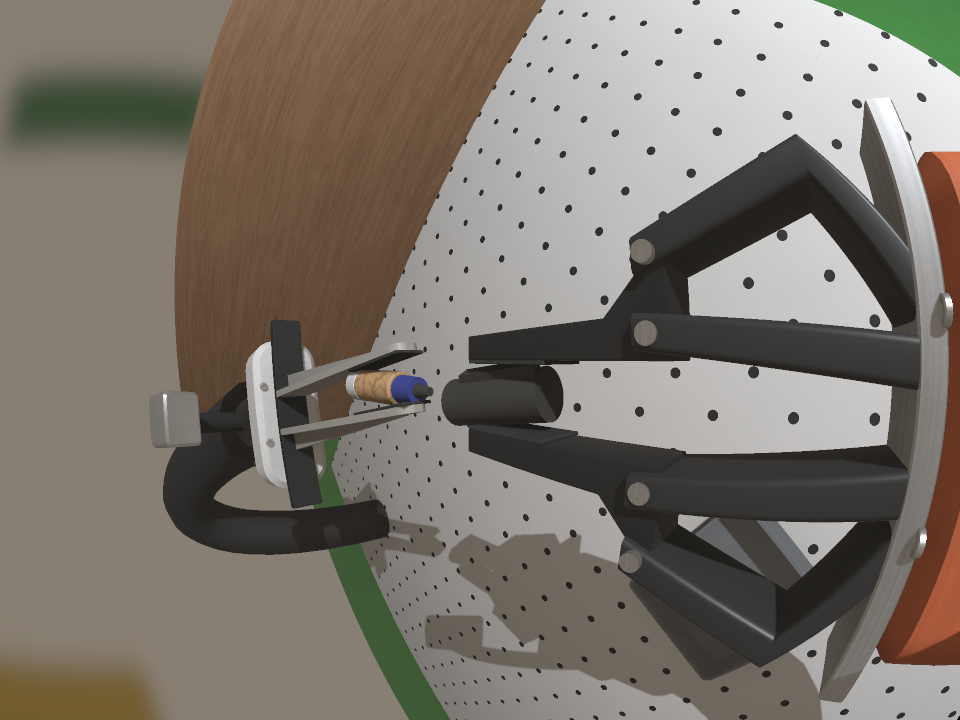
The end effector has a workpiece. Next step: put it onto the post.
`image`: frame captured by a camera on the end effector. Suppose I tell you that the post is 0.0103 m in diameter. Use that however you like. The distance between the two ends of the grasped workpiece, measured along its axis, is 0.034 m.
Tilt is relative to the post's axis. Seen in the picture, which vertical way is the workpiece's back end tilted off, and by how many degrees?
Up, 8°

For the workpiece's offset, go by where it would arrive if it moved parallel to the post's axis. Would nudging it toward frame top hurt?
No

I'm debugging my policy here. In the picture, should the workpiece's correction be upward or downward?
Upward

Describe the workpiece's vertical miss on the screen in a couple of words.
Too far down

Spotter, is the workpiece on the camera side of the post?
No
